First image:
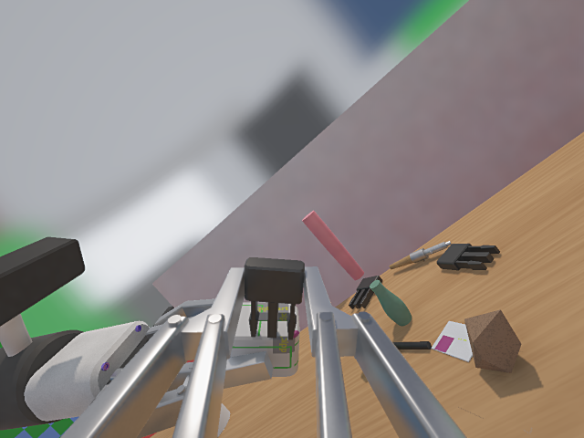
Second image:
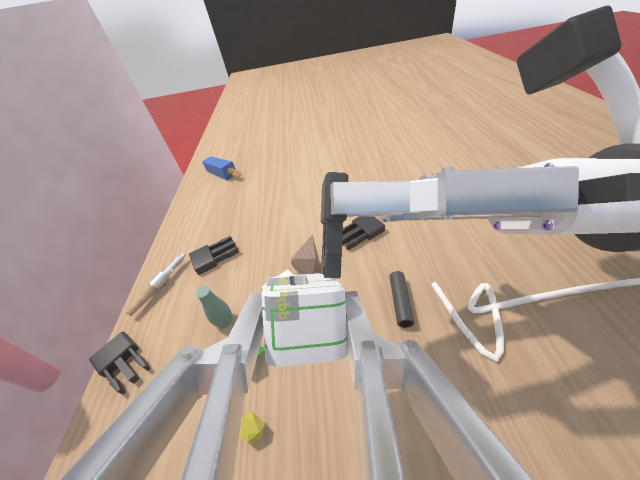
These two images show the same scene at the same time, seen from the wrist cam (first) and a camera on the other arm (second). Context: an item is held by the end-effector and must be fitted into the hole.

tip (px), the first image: (272, 333)
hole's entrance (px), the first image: (271, 316)
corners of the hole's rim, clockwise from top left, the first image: (250, 312), (292, 312), (293, 321), (248, 321)
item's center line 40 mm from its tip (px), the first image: (274, 277)
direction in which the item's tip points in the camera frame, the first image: [-0.06, 0.92, 0.39]
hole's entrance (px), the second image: (298, 279)
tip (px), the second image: (330, 275)
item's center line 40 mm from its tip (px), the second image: (333, 196)
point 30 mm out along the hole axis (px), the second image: (295, 219)
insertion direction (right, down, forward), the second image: [0.05, 1.00, 0.03]
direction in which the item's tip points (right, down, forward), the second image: [-0.04, 1.00, -0.01]
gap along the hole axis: 0.9 mm
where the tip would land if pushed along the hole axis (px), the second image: (330, 277)
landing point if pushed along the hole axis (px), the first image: (272, 334)
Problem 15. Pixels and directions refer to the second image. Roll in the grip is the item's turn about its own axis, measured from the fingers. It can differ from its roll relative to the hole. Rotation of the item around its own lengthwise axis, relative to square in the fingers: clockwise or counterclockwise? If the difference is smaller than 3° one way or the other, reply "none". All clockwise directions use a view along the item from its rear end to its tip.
clockwise
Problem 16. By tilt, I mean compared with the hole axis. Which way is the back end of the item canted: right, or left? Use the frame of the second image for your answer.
It's canted right.
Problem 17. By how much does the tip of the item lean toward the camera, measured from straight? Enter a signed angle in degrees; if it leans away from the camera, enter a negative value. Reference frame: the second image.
2°
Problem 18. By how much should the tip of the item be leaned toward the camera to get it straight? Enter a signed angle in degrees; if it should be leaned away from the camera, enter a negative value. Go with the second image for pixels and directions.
-2°
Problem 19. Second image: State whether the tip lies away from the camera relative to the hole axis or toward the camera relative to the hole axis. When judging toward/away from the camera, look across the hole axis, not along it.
away
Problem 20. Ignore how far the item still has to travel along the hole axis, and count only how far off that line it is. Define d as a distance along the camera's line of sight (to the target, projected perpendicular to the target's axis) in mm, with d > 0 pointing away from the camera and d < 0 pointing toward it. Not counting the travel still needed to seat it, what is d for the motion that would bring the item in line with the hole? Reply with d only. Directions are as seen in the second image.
-2.8
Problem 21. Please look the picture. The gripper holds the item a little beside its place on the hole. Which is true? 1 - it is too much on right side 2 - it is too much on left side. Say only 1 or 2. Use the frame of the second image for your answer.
1
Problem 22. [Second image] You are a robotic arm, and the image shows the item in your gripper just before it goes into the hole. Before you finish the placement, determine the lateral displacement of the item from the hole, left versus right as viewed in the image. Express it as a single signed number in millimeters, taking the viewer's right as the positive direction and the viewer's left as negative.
+15.8 mm
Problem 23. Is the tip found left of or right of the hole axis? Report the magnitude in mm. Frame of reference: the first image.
right, 0.6 mm
